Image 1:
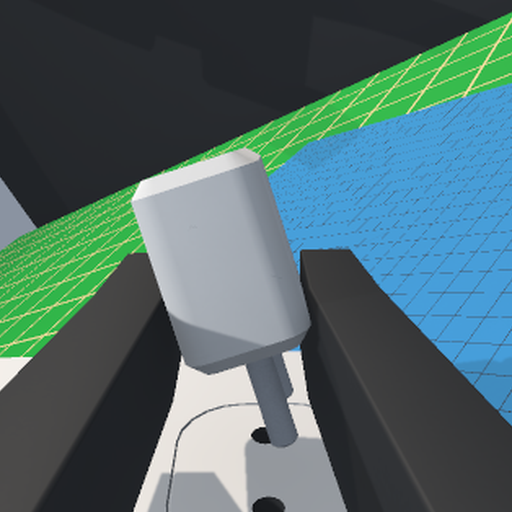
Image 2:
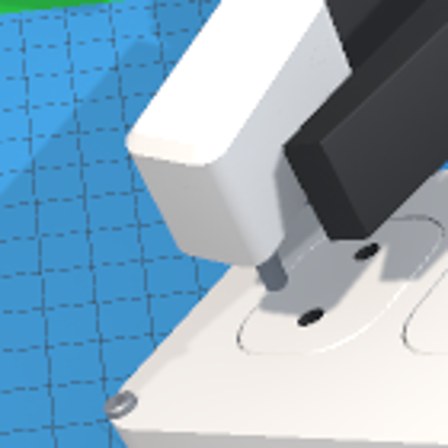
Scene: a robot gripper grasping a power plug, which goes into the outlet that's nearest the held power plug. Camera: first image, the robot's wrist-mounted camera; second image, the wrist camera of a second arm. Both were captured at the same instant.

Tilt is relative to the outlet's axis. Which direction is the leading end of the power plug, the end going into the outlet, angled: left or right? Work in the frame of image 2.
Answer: left
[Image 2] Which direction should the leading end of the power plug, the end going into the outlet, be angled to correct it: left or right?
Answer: right
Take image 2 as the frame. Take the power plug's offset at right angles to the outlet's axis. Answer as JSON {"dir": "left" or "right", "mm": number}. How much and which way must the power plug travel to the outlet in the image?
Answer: {"dir": "right", "mm": 2.4}
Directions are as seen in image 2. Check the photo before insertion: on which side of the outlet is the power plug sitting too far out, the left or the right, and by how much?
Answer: The left, 2.4 mm
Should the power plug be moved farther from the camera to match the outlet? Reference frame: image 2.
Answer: No
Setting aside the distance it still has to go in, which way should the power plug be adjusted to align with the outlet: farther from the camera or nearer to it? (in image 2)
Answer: Nearer
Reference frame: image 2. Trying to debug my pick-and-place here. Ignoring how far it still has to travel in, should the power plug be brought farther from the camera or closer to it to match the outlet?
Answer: Closer
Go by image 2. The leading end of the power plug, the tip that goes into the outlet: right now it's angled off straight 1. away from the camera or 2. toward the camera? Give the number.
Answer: 1
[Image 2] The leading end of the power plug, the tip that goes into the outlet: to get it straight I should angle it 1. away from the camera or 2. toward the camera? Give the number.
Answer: 2
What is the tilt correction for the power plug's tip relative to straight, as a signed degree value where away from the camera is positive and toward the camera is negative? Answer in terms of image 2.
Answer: -20°
